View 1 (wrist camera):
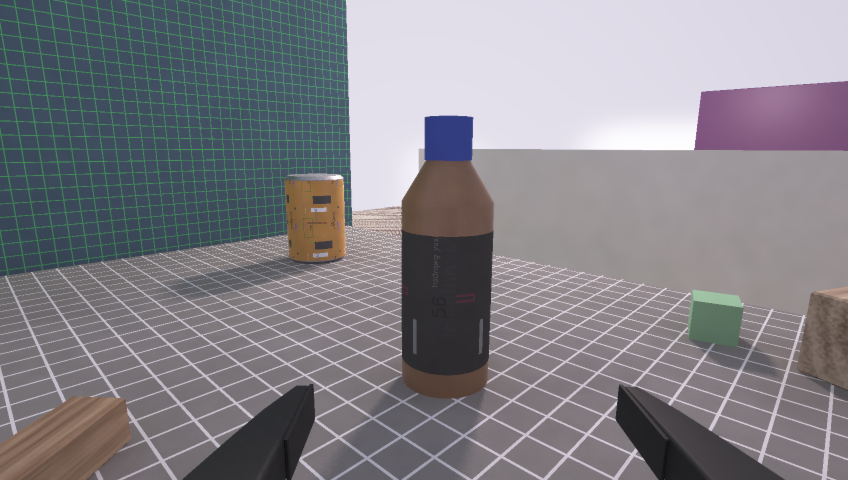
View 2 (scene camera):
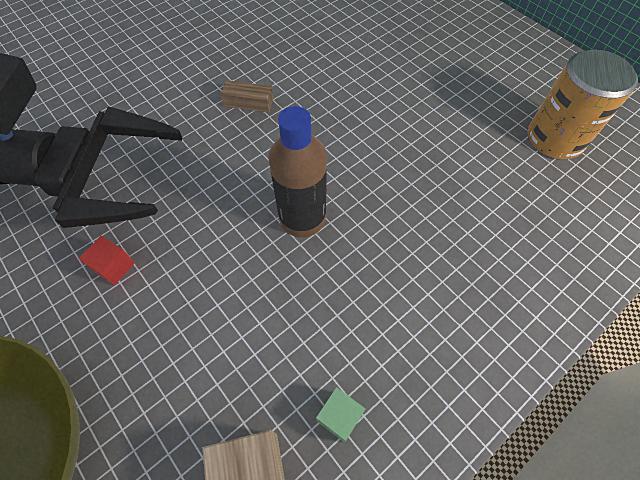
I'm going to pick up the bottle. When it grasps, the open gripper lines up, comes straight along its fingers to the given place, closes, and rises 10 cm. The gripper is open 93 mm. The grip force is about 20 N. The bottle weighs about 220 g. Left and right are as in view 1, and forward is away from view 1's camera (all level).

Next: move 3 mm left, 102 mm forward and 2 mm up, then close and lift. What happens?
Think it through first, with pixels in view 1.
Open fingertips: (355, 291) and (530, 292)
Their height above the table: 69 mm
Way in: clear.
Between the pads: nothing. They close 11 mm short of it.
Answer: The fingers miss it, and close on air.
